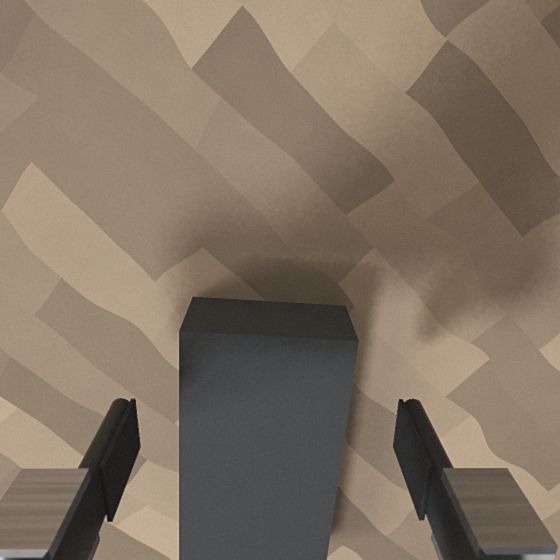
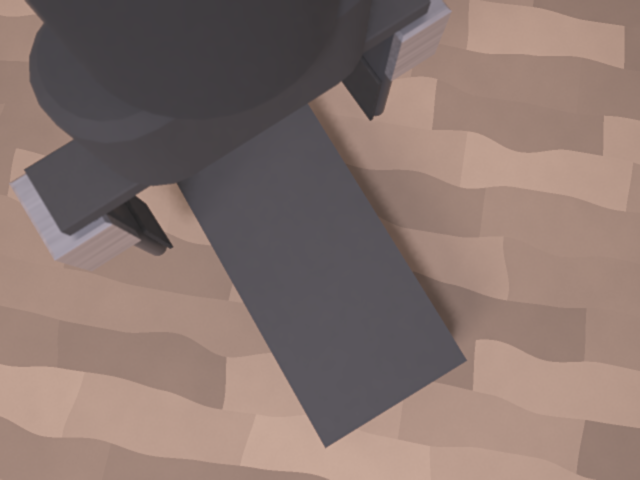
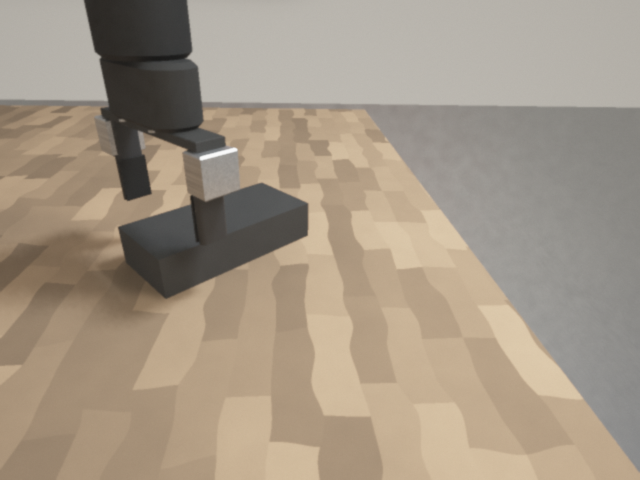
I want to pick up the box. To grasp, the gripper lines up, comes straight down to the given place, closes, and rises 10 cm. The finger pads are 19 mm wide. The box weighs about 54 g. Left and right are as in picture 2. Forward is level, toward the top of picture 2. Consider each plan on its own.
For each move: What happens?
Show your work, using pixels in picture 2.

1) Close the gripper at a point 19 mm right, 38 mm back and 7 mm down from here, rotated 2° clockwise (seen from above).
Open fingertips: (211, 328) and (410, 208)
Their height above the table: 33 mm
Way in: clear.
Between the pads: nothing. They close 3 mm short of it.
Answer: The fingers miss it, and close on air.

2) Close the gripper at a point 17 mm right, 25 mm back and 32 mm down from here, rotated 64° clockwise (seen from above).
Open fingertips: (221, 194) and (397, 296)
Their height above the table: 8 mm
Way in: a finger hits the box at (414, 276).
Answer: A finger hits the box on the way in.

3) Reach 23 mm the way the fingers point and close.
Open fingertips: (176, 236) and (351, 125)
Their height above the table: 16 mm
Way in: clear.
The fingers overlap it by 13 mm from their tips.
Width at the pads: 59 mm
Once gripped, the pads press on it head-on.
Weight: about 54 g
Center of mass: (308, 258), 37 mm horizontally from the middle of where it's gripped
The pads can hold that.
Answer: It's held firmly, and lifts cleanly.

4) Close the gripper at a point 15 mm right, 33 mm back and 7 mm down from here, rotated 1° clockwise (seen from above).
Open fingertips: (201, 317) and (396, 194)
Their height above the table: 33 mm
Way in: clear.
Between the pads: nothing. They close 4 mm short of it.
Answer: The fingers miss it, and close on air.

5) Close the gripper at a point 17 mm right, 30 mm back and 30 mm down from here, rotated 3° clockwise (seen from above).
Open fingertips: (217, 309) and (396, 205)
Their height above the table: 9 mm
Way in: clear.
The fingers overlap it by 20 mm from their tips.
Width at the pads: 58 mm
Once gripped, the pads press on it head-on.
Weight: about 54 g
Center of mass: (308, 258), 1 mm horizontally from the middle of where it's gripped
The pads can hold that.
Answer: It's held firmly, and lifts cleanly.

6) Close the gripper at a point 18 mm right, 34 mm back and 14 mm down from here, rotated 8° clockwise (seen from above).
Open fingertips: (206, 309) and (408, 213)
Their height above the table: 26 mm
Way in: clear.
The fingers overlap it by 4 mm from their tips.
Width at the pads: 60 mm
Once gripped, the pads press on it about 5° from head-on.
Weight: about 54 g
Center of mass: (308, 258), 3 mm horizontally from the middle of where it's gripped
The pads can hold that.
Answer: It's held firmly, and lifts cleanly.

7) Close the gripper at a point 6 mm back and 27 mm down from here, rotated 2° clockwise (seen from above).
Open fingertips: (177, 248) and (354, 144)
Their height above the table: 12 mm
Way in: clear.
The fingers overlap it by 17 mm from their tips.
Width at the pads: 58 mm
Once gripped, the pads press on it head-on.
Weight: about 54 g
Center of mass: (308, 258), 31 mm horizontally from the middle of where it's gripped
The pads can hold that.
Answer: It's held firmly, and lifts cleanly.

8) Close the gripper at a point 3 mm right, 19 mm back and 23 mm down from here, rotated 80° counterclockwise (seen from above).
Open fingertips: (232, 134) and (313, 324)
Their height above the table: 16 mm
Way in: a finger hits the box at (203, 128).
Answer: A finger hits the box on the way in.
